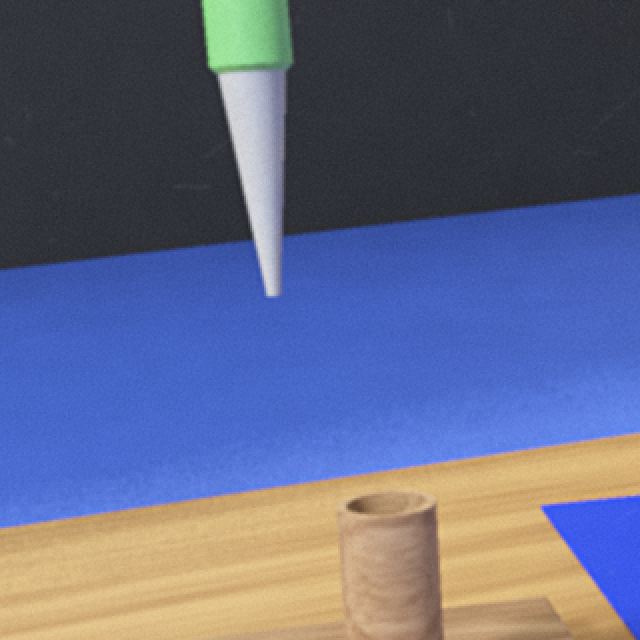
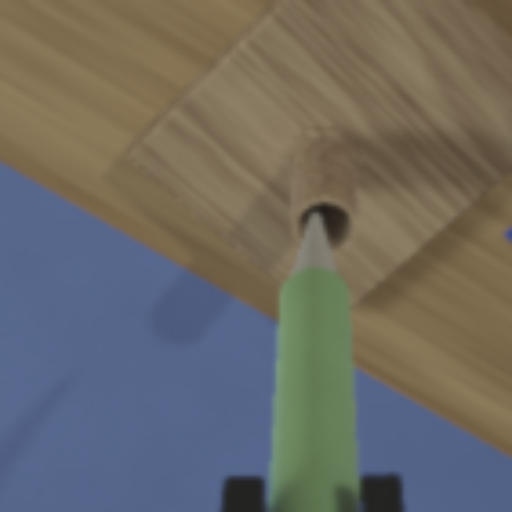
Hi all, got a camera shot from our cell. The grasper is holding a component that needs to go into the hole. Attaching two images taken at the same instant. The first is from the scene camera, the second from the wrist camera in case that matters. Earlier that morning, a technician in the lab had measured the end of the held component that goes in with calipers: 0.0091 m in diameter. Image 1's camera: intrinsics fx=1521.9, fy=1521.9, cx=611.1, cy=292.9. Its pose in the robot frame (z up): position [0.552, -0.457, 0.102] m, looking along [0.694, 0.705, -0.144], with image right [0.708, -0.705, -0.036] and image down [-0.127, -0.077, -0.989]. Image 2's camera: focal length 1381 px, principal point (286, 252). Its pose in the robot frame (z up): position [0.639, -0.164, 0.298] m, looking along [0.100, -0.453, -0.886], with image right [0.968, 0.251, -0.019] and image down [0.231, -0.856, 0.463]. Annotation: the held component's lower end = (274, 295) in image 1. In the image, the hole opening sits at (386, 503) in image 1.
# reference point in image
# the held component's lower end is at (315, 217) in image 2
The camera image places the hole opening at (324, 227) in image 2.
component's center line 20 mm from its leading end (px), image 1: (260, 153)
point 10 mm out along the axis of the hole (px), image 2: (325, 249)
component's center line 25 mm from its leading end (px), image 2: (315, 278)
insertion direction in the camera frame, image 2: [0.02, -0.46, 0.89]
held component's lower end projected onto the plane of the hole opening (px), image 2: (315, 154)
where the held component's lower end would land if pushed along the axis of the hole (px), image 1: (287, 494)
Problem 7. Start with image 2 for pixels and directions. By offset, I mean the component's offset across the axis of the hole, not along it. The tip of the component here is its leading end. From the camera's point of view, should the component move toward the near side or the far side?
Toward the far side.
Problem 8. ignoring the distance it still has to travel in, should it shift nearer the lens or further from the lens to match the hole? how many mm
further from the lens, 16.5 mm
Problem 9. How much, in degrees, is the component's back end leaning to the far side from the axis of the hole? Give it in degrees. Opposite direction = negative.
-2.2
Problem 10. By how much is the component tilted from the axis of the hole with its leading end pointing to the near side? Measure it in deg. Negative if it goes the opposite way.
-2.2
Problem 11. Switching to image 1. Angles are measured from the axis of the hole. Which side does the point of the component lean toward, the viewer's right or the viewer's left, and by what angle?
The viewer's right, 1.7°
